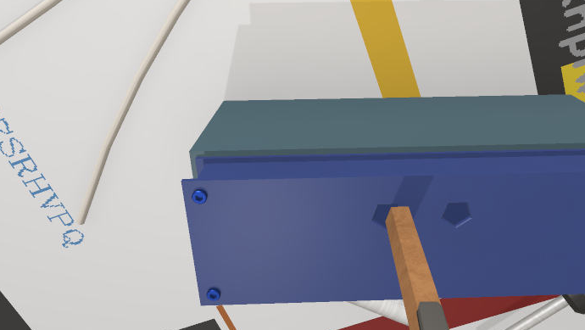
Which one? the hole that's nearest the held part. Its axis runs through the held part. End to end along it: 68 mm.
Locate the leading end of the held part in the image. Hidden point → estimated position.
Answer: x=399, y=216

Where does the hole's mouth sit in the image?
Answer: x=387, y=216

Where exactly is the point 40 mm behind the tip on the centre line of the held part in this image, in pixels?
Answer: x=421, y=293

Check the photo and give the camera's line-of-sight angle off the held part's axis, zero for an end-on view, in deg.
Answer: 32 degrees

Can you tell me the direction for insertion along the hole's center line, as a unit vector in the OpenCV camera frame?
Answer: [-0.04, -0.39, 0.92]

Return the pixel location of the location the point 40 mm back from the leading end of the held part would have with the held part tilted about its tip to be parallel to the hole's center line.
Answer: x=421, y=294

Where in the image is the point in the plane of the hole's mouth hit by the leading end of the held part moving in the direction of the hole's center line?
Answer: x=399, y=216

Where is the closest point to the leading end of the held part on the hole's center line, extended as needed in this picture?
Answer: x=387, y=216

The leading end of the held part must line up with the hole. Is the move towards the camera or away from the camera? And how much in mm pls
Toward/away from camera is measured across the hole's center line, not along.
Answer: Towards, 1.2 mm

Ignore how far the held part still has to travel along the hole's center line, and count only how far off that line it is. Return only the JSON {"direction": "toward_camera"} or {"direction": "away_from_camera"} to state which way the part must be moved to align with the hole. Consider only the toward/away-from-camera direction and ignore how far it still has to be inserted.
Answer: {"direction": "toward_camera"}
